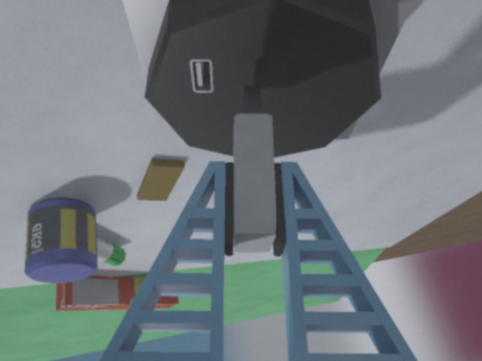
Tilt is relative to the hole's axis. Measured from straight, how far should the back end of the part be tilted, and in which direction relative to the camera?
3.4°, toward the camera
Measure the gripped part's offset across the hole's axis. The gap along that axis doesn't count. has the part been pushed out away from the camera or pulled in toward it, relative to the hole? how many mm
pushed out away from the camera, 2 mm
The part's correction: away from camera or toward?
Toward the camera.
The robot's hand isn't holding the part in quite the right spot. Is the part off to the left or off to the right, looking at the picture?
It's off to the right.
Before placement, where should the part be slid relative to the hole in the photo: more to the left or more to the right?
It should be slid more to the left.
